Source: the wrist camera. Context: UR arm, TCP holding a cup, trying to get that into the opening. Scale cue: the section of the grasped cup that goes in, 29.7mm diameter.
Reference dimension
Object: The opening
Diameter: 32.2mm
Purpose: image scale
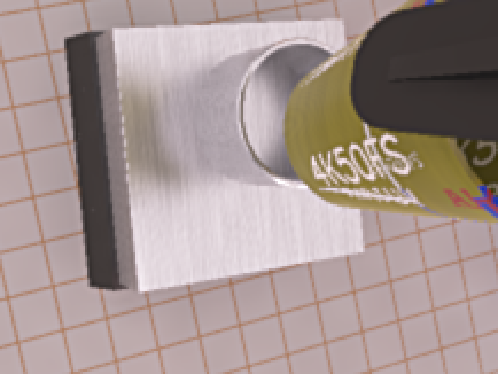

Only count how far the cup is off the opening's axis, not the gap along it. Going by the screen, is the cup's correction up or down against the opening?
The correction is up on the screen.

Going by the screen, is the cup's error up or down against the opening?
The error is down on the screen.

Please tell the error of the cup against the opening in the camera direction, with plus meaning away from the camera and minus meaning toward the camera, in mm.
-4 mm

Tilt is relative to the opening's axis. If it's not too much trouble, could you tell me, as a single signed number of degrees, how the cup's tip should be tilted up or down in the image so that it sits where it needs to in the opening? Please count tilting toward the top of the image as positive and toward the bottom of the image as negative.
+8°

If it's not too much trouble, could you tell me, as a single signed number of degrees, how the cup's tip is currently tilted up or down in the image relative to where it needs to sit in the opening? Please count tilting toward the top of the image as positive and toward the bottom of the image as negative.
-8°

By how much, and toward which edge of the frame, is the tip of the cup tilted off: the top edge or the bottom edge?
8° toward the bottom edge
